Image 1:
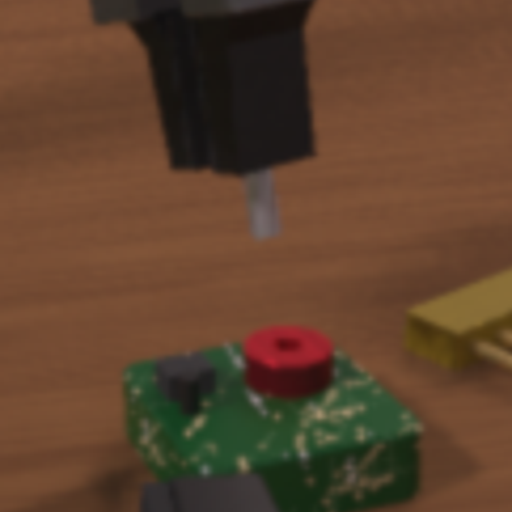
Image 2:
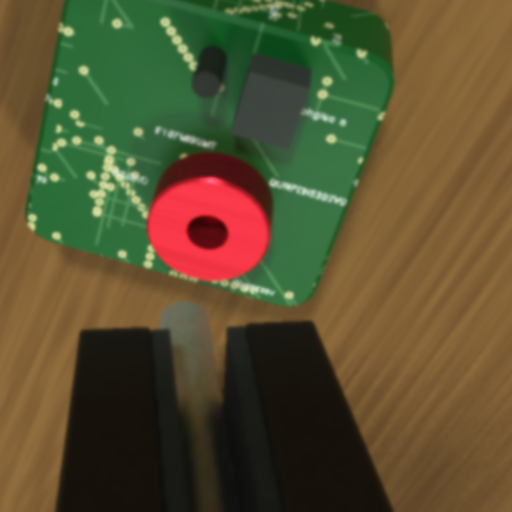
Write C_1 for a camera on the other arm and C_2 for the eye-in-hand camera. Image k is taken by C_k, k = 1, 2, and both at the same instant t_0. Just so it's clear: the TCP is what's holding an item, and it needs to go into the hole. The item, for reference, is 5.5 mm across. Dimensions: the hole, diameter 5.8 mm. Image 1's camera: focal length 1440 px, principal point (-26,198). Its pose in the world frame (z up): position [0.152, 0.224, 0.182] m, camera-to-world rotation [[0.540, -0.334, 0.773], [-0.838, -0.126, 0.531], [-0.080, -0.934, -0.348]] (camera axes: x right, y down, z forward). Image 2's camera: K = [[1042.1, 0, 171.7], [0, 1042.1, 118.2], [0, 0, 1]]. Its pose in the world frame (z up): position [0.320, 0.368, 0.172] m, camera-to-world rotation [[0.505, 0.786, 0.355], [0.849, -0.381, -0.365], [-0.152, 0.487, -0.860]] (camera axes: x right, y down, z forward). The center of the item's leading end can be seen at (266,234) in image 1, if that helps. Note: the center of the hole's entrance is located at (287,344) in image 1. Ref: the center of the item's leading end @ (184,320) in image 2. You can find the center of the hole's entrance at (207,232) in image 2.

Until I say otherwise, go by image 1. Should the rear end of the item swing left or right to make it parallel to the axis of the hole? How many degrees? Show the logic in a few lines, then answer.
Leading end at (266,234)
10 mm back along its center line: (258,180)
If it were straight, that would be at (266,182)
The difference has a component of 8.0 px left
At about 5.68 px/mm, that's 8.0 / 5.68 = 1.4 mm
Its rear end leans asin(1.4 / 10) = 8° that way, so its leading end points right
Answer: 8° right

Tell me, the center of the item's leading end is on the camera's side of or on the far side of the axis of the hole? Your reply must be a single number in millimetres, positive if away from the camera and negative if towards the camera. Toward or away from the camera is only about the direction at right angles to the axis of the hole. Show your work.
Image 1: leading end at (266,234), hole at (287,344)
Image 2: leading end at (184,320), hole at (207,232)
Let g be the gap along the axis, d the offset away from image 1's camera, and s the offset to the right in image 1
s ≈ -3.7 mm
In image 1 it looks 19.7 mm out along the axis: 0.89 g + 0.45 d = 19.7
In image 2 it looks -0.5 mm across the axis (right is positive): 0.88 d - 0.48 s = -0.5
Solving: g = 23.4 mm, d = -2.6 mm
Answer: -2.6

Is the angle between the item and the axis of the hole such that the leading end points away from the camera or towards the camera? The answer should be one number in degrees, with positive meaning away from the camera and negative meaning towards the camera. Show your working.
If it were straight, the item would be seen about 68° from end-on
It's seen about 78° from end-on
Its rear end leans 78 - 68 = 10° away from the camera, so its leading end points towards the camera
Answer: -10
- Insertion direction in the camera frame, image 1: [0.08, 0.93, 0.35]
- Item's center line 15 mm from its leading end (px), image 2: (196,418)
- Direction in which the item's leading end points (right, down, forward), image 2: [-0.07, -0.49, 0.87]
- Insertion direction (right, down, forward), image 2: [0.15, -0.49, 0.86]
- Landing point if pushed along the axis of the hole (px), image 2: (209,204)
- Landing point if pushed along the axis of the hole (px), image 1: (267,350)
